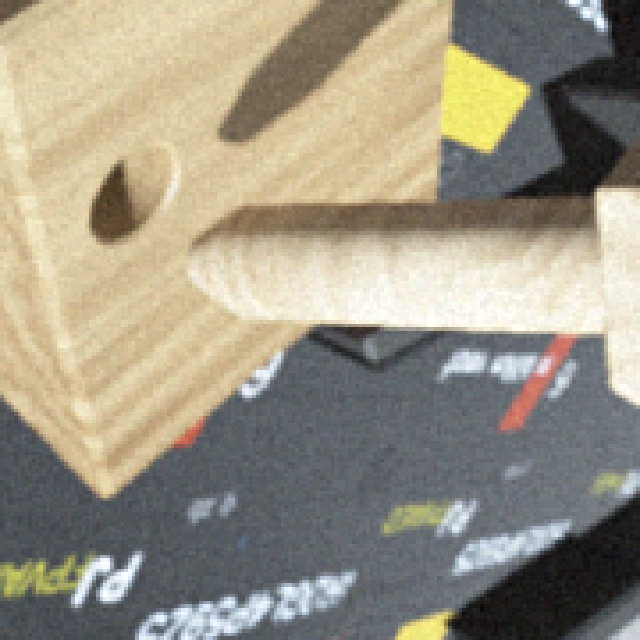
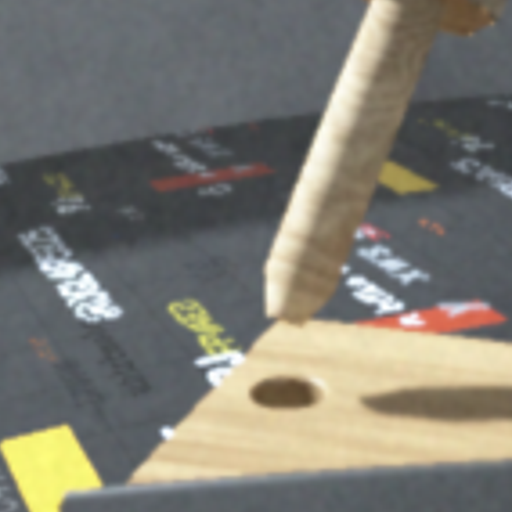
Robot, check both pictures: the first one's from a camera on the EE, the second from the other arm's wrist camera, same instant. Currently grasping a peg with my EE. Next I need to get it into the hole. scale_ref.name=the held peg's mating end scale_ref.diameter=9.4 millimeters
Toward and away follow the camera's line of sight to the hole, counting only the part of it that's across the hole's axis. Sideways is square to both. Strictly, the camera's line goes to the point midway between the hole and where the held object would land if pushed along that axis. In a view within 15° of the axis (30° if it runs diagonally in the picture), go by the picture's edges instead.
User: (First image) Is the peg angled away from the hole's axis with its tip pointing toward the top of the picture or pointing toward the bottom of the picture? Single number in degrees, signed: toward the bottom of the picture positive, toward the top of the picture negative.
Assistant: +24.8
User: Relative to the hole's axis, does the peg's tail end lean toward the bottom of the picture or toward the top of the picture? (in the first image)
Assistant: Up
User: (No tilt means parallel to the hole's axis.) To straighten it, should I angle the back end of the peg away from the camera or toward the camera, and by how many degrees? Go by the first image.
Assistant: Away from the camera, 24.5 degrees
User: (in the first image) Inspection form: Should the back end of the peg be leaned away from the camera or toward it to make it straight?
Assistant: The back end should be leaned 24.5° away from the camera.
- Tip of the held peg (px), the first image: [208, 260]
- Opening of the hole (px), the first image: [136, 195]
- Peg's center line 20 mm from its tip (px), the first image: [376, 262]
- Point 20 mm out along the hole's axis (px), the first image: [283, 324]
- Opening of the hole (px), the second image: [288, 391]
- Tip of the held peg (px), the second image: [284, 321]
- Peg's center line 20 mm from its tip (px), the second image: [338, 180]
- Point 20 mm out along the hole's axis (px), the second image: [282, 251]
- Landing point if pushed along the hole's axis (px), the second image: [287, 391]
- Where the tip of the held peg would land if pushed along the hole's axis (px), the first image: [135, 196]
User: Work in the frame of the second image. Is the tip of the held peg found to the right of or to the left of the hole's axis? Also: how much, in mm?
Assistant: 0 mm
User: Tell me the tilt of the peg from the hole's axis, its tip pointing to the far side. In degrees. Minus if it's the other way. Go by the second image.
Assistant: -26.1
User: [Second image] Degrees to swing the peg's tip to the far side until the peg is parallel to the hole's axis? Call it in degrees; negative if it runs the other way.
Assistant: +26.1
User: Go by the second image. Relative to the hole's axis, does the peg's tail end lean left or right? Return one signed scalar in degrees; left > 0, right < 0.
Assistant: -23.0
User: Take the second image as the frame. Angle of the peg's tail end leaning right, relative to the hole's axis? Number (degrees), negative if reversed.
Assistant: +23.0
